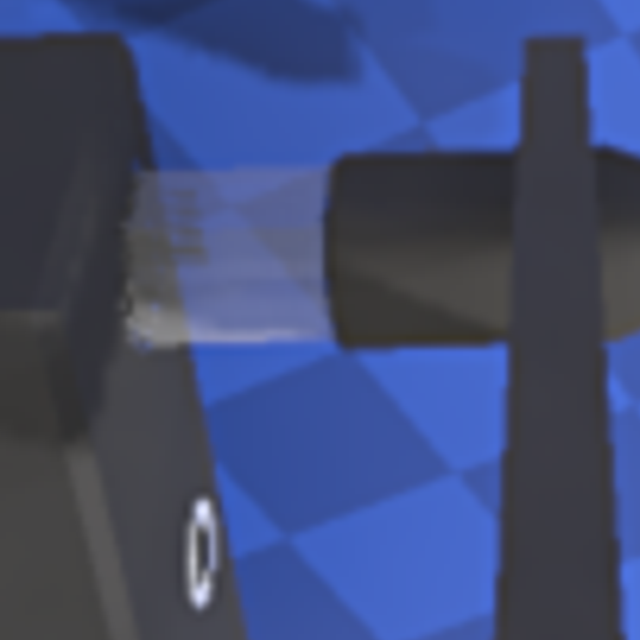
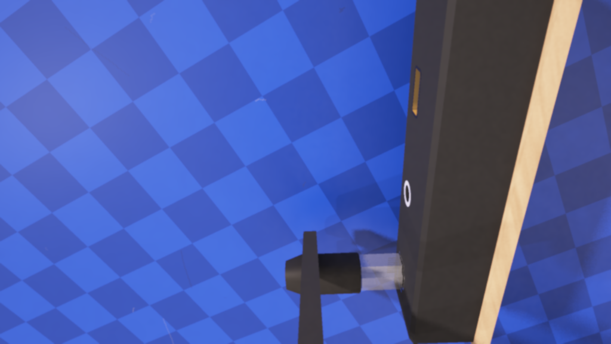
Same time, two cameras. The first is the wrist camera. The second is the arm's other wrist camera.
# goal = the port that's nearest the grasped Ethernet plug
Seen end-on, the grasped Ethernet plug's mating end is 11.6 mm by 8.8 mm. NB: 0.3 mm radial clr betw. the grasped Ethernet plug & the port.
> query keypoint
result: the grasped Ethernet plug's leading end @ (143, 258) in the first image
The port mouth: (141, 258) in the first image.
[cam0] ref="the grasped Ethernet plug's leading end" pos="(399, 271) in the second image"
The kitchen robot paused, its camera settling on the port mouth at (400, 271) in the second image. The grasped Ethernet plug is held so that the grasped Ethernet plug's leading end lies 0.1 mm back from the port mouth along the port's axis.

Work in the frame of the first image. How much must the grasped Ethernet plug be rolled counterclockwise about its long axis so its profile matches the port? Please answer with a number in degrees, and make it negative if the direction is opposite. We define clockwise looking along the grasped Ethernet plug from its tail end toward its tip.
0
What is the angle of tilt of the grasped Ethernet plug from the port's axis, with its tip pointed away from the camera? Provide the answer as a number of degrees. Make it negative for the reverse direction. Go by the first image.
0
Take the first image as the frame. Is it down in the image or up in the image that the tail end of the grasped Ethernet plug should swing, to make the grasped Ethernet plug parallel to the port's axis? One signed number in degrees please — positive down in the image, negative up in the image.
0
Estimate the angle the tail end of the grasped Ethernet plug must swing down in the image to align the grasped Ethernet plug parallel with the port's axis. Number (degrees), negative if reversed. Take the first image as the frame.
0
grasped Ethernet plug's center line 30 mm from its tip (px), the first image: (528, 245)
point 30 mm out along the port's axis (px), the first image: (526, 244)
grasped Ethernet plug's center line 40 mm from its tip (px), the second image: (292, 274)
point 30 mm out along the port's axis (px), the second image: (319, 274)
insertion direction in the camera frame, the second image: [1.00, -0.04, -0.03]
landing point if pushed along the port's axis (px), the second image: (400, 271)
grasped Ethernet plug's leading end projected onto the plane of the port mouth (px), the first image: (141, 258)
